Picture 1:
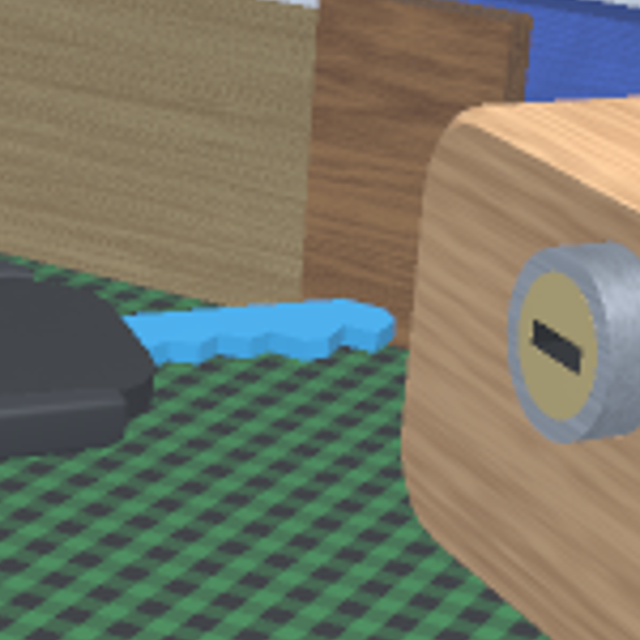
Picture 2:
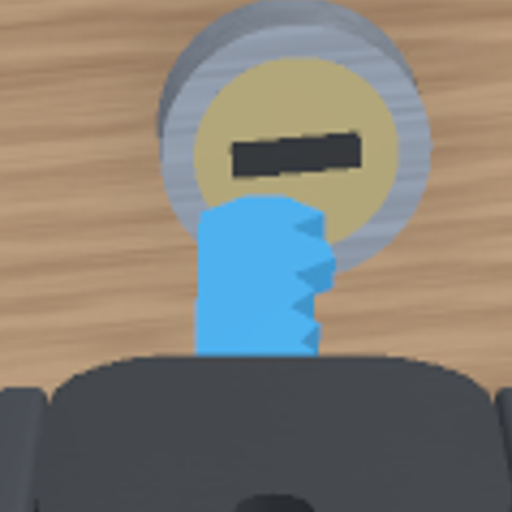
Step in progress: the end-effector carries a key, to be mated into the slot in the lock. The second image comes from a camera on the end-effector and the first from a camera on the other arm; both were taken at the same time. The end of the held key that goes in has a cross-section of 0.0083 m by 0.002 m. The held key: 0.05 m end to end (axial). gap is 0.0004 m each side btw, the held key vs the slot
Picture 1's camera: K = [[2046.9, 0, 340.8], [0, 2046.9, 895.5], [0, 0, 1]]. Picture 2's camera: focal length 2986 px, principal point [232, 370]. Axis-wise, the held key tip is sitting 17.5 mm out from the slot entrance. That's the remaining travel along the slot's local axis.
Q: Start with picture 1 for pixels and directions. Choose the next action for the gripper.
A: Tilt the key's back end 3° towards the camera, pivoting on its tip. Roll it 4° counterclockwise, as seen from its back end. Shift the key 3.9 mm down in the image and 1.8 mm towards the camera. Then push it straight in.
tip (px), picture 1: [389, 324]
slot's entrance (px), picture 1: [556, 346]
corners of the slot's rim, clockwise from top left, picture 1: [534, 318], [582, 349], [579, 376], [531, 344]
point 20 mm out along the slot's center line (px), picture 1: [378, 367]
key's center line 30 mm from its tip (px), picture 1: [89, 348]
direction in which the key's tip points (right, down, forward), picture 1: [0.91, -0.18, 0.37]
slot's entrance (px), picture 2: [296, 155]
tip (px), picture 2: [264, 210]
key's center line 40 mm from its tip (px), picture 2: [272, 491]
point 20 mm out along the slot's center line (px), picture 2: [320, 262]
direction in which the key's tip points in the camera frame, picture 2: [0.00, -0.41, 0.91]
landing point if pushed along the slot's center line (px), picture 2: [248, 120]
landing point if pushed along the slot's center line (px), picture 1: [543, 307]
